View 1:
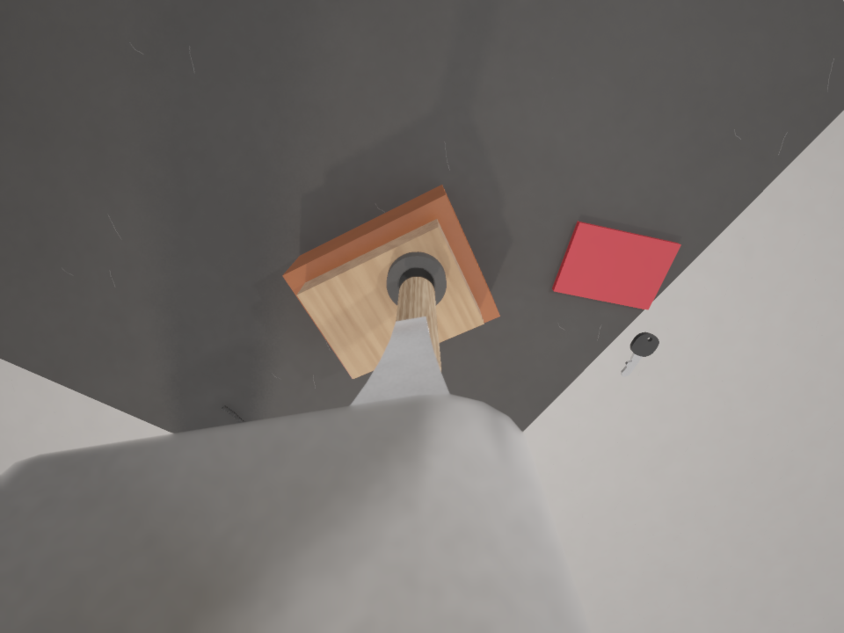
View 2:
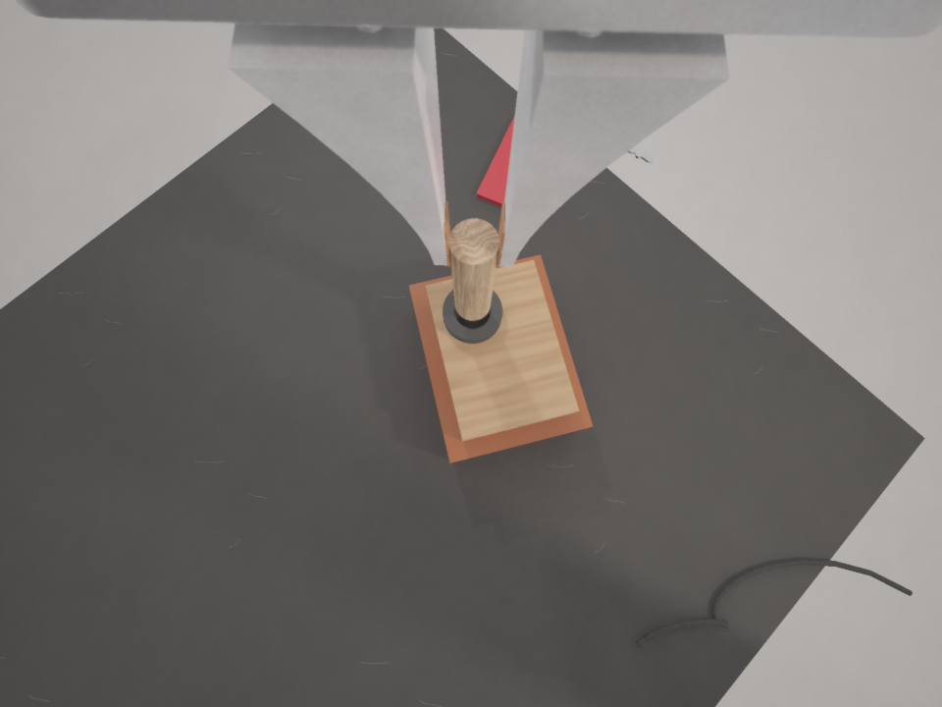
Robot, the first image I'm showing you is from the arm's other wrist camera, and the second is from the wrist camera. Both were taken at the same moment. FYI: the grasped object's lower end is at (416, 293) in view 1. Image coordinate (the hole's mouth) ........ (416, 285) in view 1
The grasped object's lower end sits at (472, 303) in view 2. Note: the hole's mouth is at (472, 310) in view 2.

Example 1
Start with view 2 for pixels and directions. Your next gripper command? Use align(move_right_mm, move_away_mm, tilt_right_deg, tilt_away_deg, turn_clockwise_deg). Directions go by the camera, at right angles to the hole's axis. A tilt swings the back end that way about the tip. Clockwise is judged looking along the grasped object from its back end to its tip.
align(0.0, -0.3, 0, 0, 0)
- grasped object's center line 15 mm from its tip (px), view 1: (416, 304)
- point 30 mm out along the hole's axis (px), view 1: (416, 307)
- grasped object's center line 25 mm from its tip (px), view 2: (473, 287)
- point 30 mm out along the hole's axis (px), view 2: (472, 293)
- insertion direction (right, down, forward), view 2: [0.00, 0.23, 0.97]
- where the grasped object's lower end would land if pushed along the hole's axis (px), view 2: (472, 310)
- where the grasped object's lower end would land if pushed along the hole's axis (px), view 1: (417, 284)
